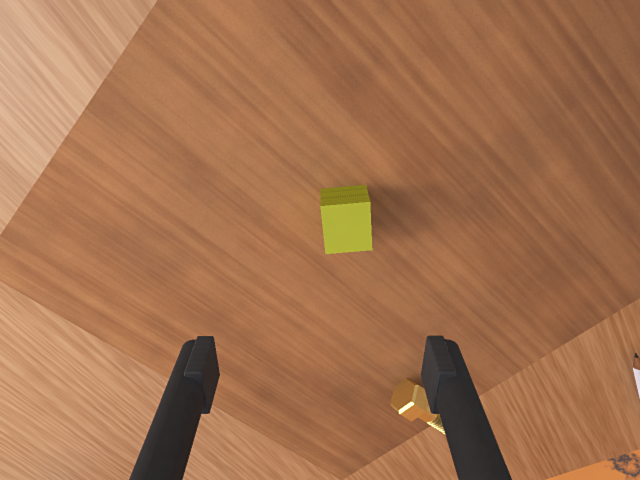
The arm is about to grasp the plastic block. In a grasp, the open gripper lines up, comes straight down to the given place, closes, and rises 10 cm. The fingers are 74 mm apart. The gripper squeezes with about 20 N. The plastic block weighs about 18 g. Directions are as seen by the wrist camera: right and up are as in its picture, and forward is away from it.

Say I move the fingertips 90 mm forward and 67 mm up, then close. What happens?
It's held firmly, and lifts cleanly.

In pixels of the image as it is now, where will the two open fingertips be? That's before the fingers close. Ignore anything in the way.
(254, 194) and (384, 194)

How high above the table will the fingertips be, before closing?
11 mm
